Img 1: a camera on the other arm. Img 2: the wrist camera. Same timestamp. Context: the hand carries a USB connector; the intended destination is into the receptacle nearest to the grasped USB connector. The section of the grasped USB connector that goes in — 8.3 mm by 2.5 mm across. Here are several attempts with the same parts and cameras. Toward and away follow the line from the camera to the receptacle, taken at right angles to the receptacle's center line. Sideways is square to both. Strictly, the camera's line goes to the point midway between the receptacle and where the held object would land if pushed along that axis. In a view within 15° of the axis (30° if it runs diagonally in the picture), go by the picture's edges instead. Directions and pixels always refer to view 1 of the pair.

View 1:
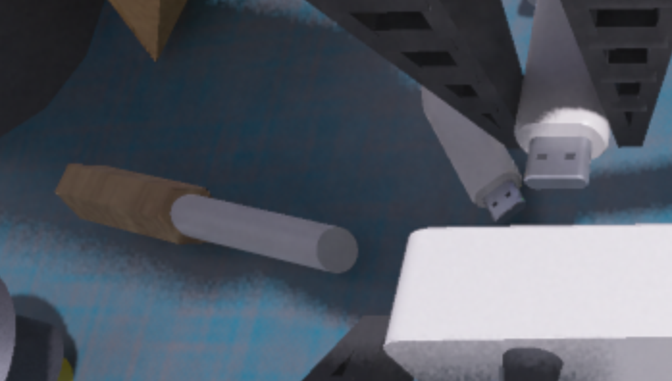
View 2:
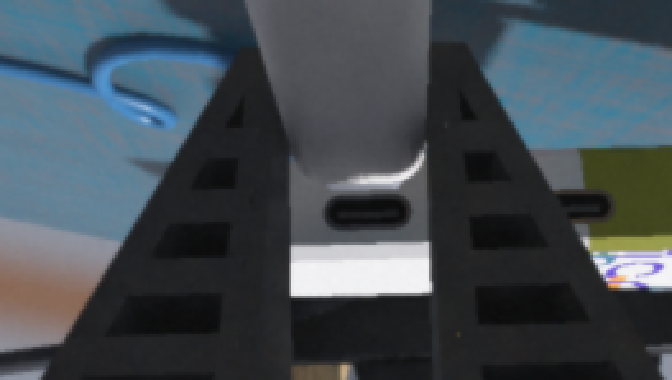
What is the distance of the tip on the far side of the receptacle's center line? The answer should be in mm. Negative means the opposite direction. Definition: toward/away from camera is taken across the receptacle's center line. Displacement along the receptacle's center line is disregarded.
0
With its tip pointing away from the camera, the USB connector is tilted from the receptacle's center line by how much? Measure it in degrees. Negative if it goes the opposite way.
0
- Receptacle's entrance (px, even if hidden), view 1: [548, 245]
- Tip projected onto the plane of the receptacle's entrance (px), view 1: [548, 245]

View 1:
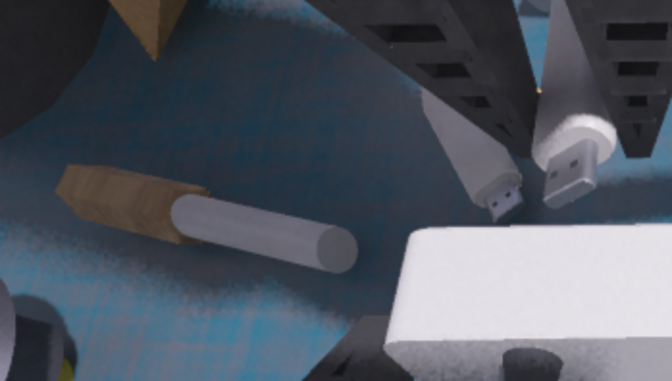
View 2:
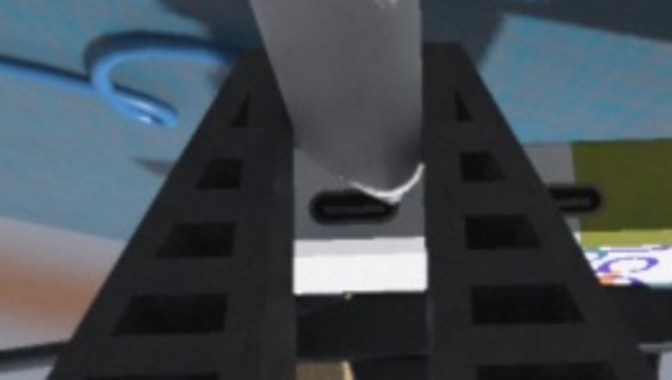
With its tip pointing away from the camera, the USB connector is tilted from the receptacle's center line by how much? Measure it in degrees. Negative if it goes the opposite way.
0
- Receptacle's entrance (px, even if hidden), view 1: [548, 245]
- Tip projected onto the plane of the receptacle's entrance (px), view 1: [563, 245]

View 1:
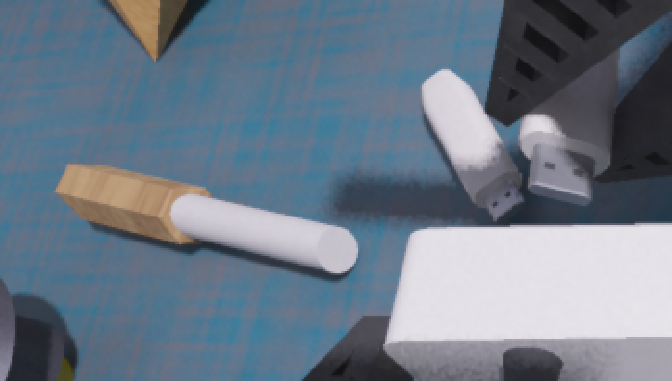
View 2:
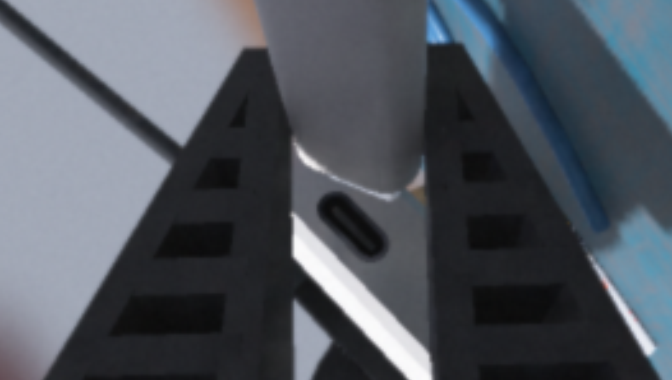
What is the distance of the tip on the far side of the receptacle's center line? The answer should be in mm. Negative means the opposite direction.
2
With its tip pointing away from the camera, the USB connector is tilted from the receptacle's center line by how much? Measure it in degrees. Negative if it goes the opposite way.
0
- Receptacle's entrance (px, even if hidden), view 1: [548, 245]
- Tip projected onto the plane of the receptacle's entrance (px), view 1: [552, 256]

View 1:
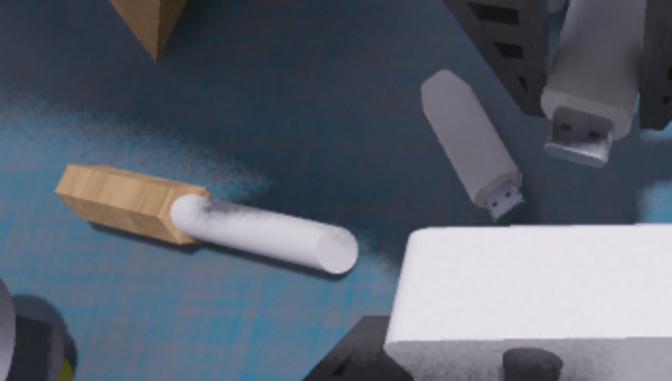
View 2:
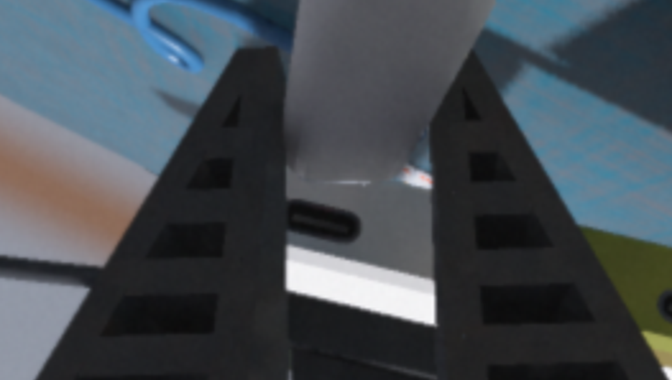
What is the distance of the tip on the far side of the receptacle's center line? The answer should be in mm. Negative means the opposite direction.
0
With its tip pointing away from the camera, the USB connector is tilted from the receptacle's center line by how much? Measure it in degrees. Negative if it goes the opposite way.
3
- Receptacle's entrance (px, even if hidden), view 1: [548, 245]
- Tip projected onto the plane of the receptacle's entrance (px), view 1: [564, 249]
